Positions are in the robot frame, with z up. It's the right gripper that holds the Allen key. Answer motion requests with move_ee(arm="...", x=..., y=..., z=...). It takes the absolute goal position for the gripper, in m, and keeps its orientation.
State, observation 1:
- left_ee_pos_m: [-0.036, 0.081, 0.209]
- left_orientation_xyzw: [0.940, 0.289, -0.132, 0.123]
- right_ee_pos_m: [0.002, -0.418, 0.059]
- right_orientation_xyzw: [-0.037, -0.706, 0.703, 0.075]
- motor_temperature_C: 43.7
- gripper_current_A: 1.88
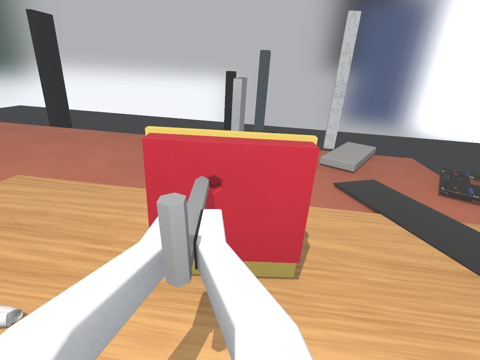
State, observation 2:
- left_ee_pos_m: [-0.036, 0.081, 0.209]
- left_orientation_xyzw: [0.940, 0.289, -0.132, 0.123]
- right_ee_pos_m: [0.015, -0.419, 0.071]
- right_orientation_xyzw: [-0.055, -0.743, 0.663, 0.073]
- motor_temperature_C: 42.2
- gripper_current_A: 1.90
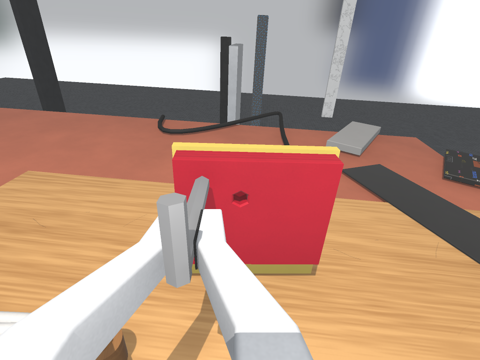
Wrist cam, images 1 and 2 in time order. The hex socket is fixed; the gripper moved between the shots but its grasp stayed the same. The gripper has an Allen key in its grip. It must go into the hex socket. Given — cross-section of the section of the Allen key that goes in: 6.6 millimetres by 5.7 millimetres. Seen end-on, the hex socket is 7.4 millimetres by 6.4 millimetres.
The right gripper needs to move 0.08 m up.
move_ee(arm="right", x=0.015, y=-0.419, z=0.151)
